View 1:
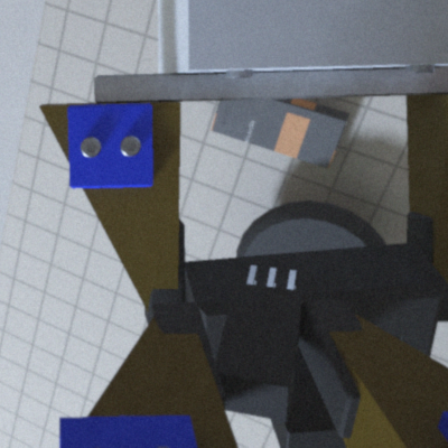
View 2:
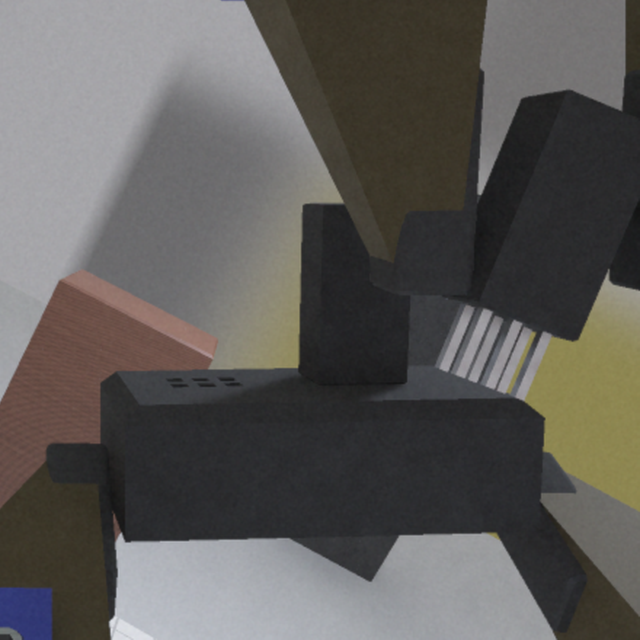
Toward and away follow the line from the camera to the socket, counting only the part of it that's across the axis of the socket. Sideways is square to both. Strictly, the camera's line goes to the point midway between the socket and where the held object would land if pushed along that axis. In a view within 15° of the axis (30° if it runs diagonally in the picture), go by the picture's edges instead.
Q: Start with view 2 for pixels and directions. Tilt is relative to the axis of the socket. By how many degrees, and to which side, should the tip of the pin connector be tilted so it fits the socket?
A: 20° to the right

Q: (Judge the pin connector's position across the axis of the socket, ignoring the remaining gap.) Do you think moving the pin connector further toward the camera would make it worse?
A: Yes

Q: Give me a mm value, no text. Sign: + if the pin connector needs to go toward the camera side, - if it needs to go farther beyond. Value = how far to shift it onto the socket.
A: -14.5

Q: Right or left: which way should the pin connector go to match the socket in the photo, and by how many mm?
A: Left, 30.8 mm

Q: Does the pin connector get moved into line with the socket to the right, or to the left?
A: left

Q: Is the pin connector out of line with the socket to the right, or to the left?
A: right

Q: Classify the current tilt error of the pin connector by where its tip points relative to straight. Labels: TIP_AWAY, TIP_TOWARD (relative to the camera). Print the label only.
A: TIP_TOWARD
